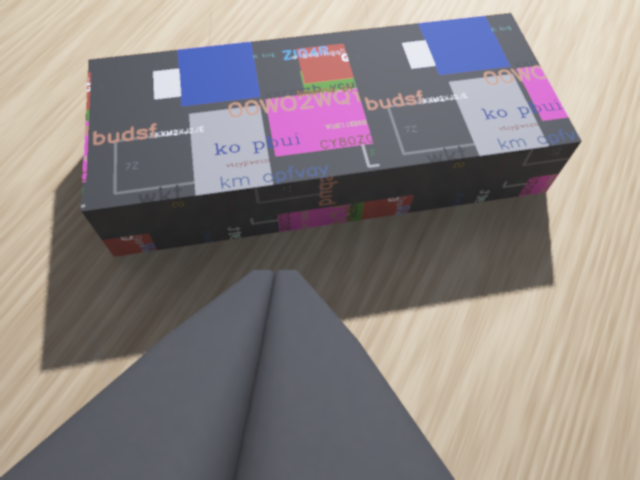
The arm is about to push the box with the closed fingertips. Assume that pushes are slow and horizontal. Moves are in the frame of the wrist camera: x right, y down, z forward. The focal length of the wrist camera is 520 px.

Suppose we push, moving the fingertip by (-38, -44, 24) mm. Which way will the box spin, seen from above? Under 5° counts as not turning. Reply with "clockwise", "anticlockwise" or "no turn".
clockwise
